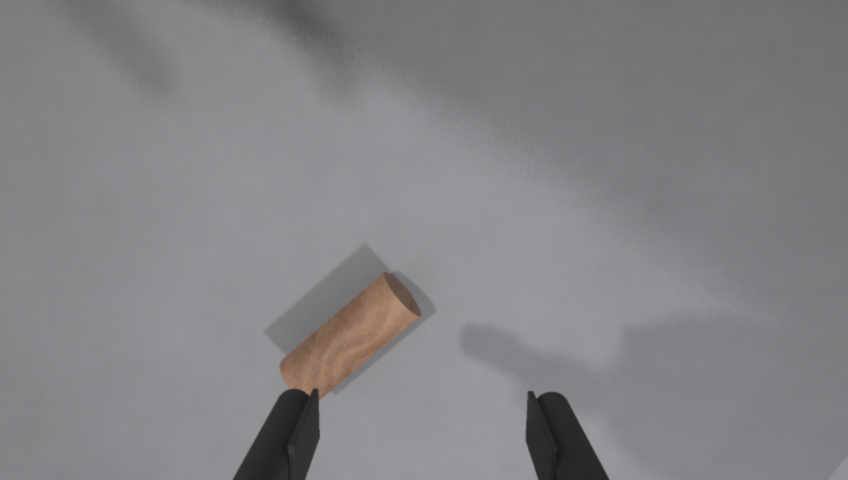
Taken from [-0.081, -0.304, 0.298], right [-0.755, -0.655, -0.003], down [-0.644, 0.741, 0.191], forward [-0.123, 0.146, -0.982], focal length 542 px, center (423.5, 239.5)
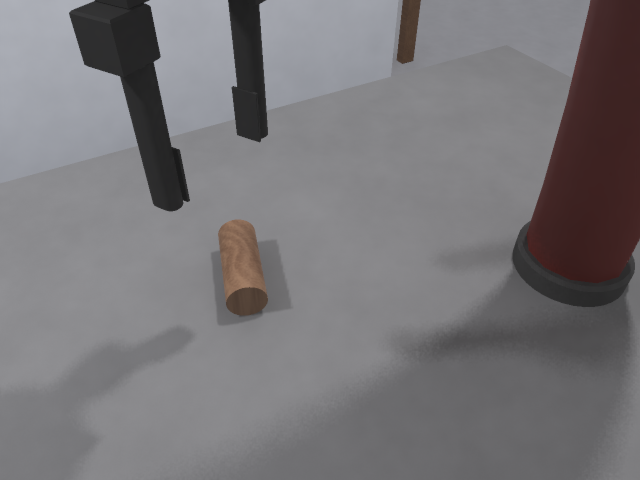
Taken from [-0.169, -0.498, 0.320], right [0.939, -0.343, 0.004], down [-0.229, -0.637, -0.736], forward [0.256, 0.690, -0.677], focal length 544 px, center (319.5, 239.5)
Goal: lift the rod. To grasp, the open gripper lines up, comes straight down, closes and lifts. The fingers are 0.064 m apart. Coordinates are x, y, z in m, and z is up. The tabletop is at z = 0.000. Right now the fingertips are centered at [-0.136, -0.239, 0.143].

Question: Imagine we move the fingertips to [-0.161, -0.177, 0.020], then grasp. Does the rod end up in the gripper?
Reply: No.
